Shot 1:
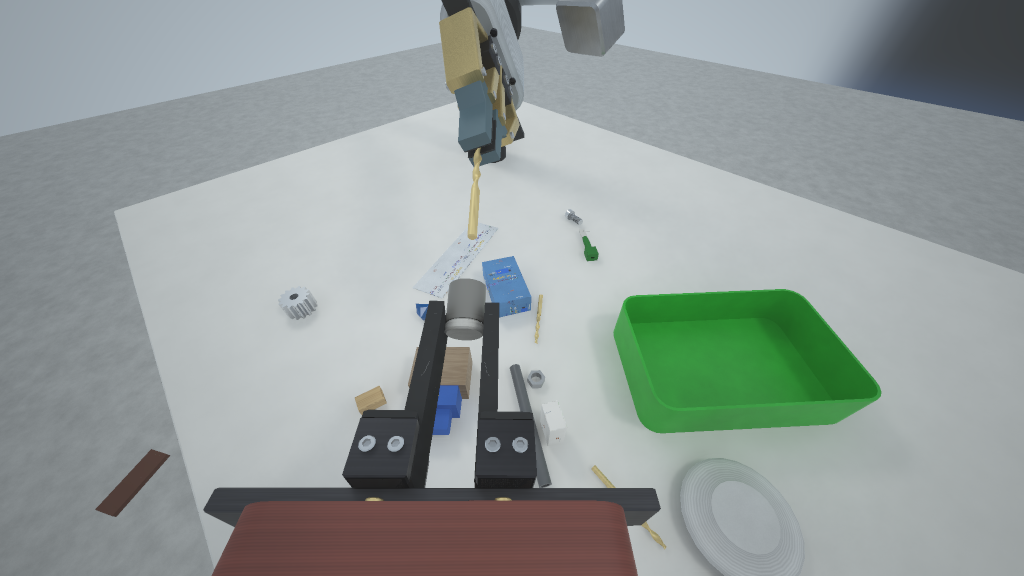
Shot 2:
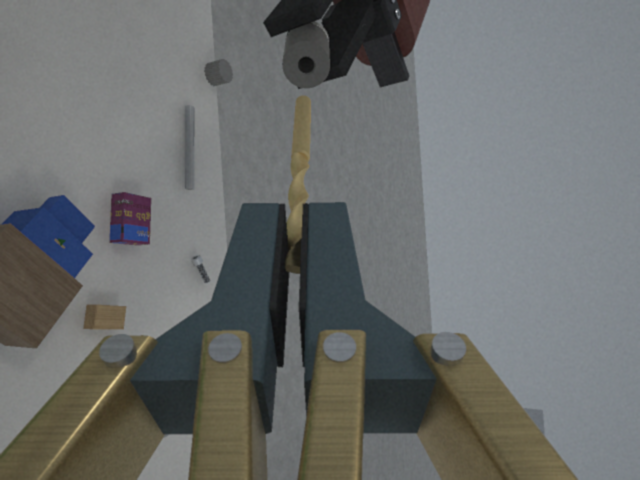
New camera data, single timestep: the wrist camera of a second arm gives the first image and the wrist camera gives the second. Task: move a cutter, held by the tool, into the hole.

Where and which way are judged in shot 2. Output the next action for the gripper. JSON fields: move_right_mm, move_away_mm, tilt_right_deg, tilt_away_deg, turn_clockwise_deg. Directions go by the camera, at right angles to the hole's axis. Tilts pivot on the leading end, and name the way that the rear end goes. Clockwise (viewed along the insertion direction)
{"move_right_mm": 0.3, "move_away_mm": 0.2, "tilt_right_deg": 0, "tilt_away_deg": 0, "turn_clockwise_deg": 0}
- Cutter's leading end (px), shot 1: (472, 237)
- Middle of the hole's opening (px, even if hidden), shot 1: (467, 287)
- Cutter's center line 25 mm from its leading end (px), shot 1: (474, 200)
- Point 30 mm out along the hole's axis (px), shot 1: (471, 236)
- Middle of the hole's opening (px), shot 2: (306, 65)
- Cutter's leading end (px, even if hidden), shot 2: (303, 101)
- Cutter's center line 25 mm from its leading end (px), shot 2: (301, 143)
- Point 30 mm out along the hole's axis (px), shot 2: (304, 103)
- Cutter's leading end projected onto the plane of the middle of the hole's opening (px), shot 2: (305, 65)
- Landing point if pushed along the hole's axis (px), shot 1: (468, 287)
